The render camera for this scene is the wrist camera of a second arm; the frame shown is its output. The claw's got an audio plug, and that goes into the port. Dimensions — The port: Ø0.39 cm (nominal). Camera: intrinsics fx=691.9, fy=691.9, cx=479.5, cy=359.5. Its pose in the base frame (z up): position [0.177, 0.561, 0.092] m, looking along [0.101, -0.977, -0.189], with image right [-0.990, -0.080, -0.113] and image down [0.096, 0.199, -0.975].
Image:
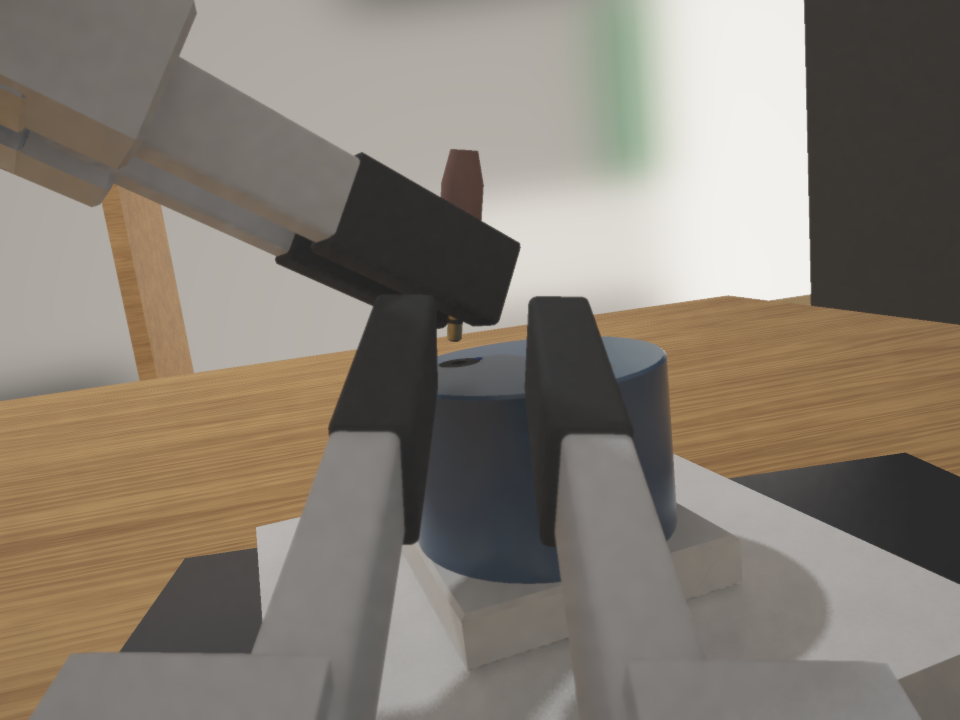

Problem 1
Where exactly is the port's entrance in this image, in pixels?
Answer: (459, 362)
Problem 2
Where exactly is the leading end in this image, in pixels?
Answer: (454, 340)
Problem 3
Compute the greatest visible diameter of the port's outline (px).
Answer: 17
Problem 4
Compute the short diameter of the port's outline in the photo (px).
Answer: 3
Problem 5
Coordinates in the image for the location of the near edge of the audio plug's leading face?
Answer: (454, 341)
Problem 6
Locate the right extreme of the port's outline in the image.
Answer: (467, 361)
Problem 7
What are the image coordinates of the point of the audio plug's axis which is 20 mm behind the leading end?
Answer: (458, 253)
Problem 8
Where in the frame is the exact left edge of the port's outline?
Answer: (450, 363)
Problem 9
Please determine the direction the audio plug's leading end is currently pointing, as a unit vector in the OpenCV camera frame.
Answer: [-0.06, 0.97, 0.25]
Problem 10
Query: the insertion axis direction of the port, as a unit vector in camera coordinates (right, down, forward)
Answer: [0.11, 0.98, 0.19]
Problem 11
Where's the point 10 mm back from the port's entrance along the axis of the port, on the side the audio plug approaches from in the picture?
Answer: (454, 320)
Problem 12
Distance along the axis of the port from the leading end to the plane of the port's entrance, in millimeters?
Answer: 5.6 mm
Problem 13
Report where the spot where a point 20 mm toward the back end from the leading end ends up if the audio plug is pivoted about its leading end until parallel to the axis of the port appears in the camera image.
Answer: (443, 253)
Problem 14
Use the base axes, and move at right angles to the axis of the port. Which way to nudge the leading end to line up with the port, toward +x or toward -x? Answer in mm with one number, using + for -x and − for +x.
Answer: 0.3
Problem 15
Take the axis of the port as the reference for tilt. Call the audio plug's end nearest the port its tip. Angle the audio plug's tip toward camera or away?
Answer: toward
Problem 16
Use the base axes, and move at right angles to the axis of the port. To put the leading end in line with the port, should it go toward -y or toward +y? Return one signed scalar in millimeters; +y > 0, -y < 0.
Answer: -1.5
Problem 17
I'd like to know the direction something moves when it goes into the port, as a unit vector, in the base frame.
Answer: [0.00, 0.00, -1.00]
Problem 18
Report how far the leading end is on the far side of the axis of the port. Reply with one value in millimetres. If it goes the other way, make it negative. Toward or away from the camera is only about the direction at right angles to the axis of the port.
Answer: -1.5
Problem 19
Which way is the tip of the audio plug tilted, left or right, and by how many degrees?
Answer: Left, 10 degrees
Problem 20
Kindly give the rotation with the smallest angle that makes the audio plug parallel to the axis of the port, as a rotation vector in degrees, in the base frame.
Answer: [3, 10, 0]
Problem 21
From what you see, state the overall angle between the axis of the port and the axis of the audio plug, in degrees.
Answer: 11
